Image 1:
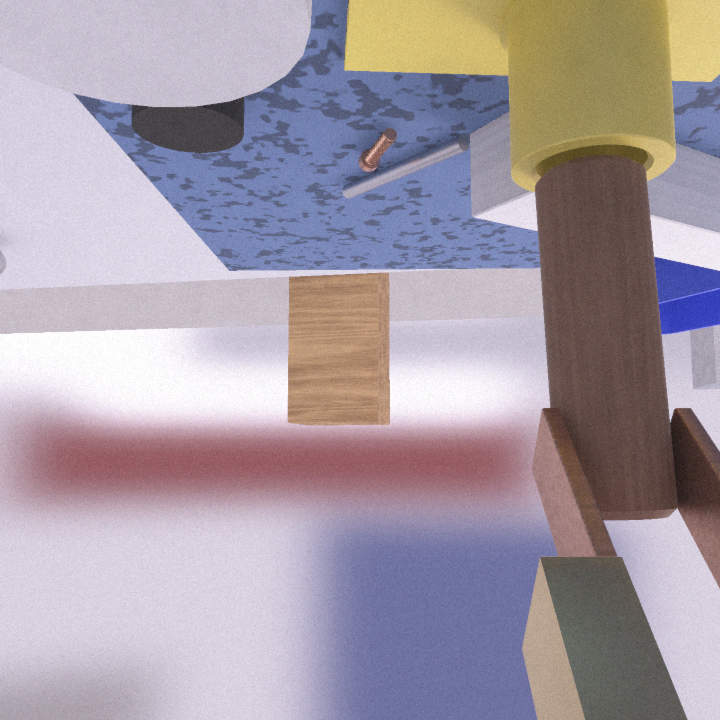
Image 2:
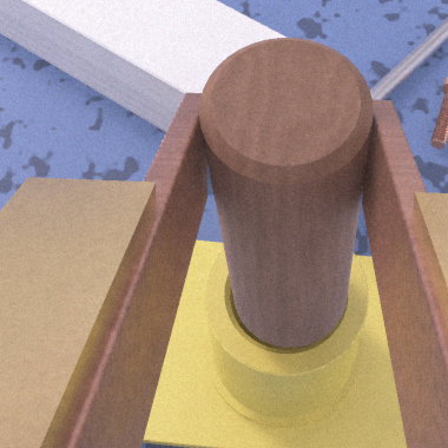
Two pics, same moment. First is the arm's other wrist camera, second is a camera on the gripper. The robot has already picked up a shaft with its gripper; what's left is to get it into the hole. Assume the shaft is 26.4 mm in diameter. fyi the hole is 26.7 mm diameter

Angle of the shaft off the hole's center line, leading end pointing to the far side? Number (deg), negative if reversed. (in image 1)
1
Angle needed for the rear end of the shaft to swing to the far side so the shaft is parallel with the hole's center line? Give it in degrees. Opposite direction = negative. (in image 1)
1
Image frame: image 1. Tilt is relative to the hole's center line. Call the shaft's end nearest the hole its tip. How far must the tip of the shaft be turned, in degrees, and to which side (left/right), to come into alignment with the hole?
2 degrees, right
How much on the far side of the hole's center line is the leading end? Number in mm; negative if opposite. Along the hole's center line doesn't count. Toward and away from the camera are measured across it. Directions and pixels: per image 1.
-1.2
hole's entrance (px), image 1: [590, 169]
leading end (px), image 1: [588, 174]
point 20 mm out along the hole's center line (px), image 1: [594, 246]
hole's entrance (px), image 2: [286, 292]
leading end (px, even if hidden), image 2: [290, 294]
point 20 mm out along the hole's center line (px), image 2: [288, 258]
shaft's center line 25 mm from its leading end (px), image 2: [289, 252]
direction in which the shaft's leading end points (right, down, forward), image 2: [0.02, 0.53, 0.85]
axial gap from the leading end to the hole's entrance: 1.7 mm
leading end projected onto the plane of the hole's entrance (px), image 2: [290, 296]
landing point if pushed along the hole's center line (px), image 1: [588, 167]
